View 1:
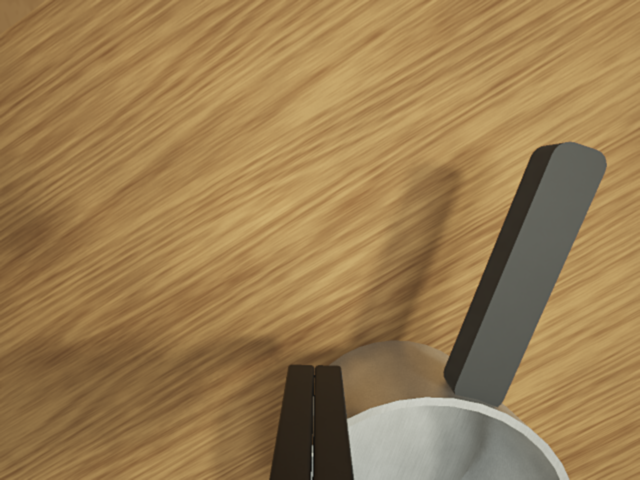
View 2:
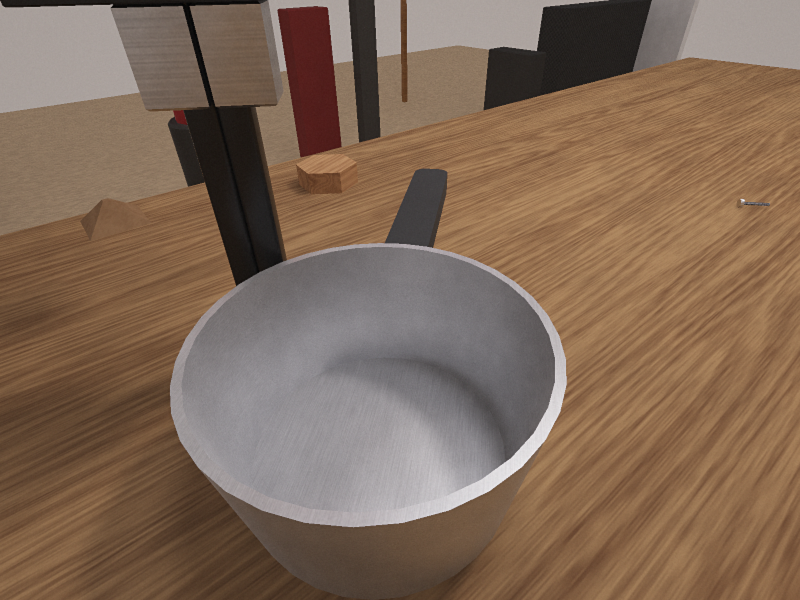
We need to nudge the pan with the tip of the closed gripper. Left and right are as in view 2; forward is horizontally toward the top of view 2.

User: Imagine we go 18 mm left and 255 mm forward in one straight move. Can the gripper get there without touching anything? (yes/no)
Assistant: yes
